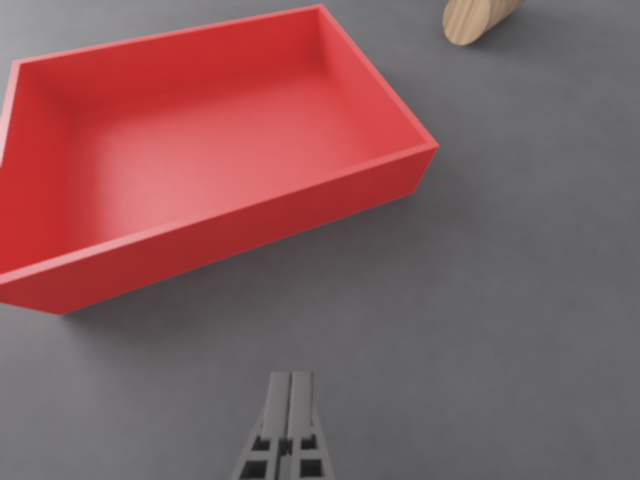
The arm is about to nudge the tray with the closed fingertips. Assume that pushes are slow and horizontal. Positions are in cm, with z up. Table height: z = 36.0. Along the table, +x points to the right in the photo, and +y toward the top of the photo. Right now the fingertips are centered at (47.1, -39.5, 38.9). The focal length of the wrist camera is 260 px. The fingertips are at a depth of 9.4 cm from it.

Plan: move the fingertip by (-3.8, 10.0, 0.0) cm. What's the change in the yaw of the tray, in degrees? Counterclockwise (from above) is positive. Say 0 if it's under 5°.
0

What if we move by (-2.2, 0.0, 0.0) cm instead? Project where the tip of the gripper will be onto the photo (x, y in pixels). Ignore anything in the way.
(232, 379)

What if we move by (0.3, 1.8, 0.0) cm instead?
(302, 326)
